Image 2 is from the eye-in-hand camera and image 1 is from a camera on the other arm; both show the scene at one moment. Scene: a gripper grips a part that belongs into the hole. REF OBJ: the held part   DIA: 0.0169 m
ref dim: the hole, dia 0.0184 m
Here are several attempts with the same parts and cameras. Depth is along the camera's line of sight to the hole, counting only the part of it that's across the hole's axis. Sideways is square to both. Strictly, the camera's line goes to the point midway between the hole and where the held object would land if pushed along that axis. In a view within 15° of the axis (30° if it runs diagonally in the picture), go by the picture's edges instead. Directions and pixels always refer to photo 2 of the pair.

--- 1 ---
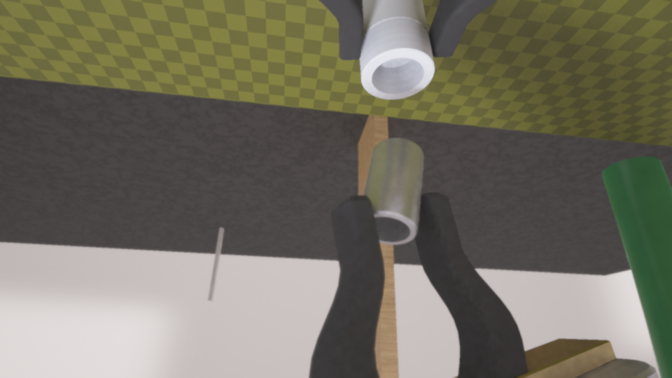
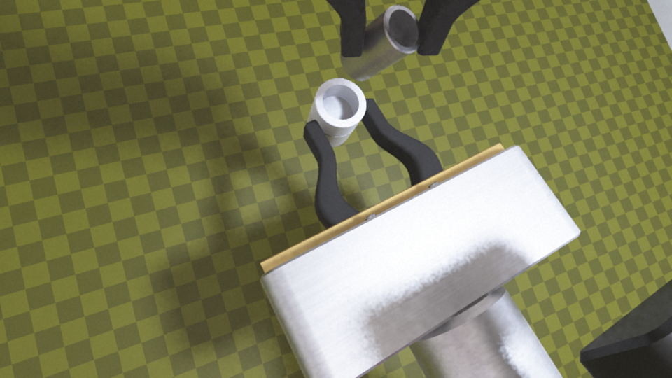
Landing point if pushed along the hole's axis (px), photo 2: (341, 93)

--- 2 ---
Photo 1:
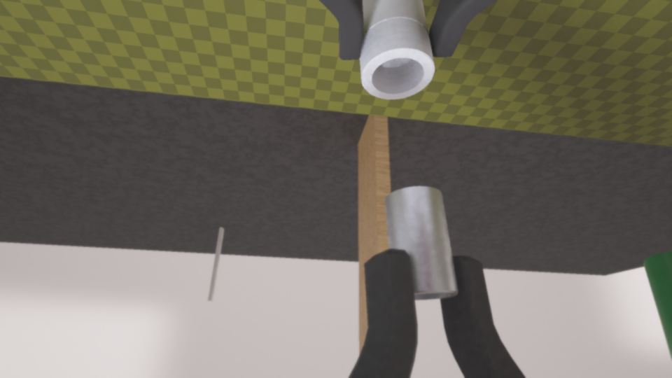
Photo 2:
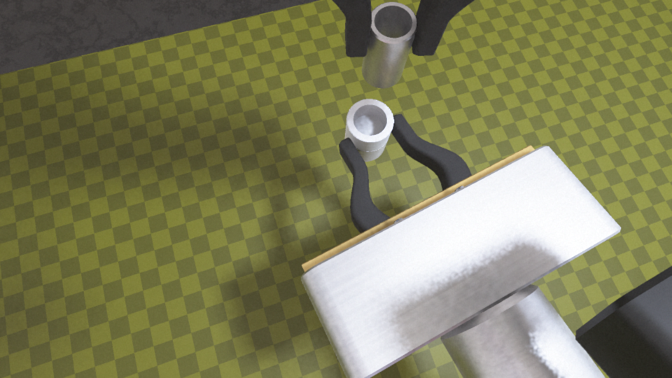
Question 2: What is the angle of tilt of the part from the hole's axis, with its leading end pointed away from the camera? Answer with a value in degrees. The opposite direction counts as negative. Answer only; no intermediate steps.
0
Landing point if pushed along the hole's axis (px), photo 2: (370, 119)

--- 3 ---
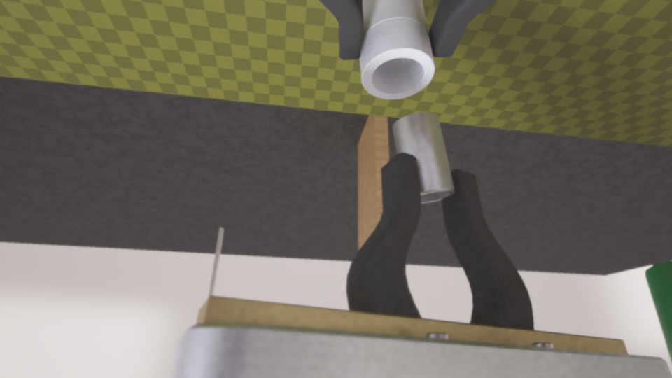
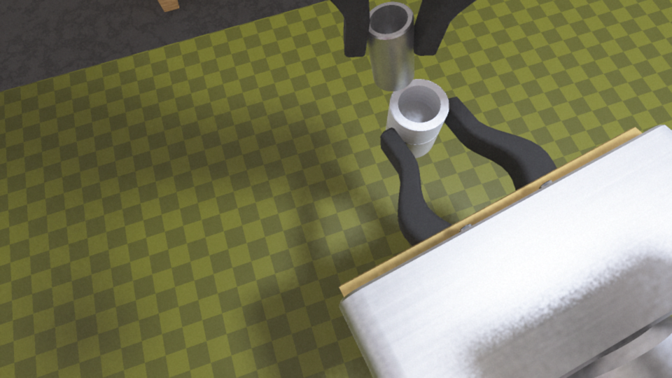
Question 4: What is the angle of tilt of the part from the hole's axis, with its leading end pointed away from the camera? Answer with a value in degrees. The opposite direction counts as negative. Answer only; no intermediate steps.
-3
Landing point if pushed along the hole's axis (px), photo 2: (391, 90)
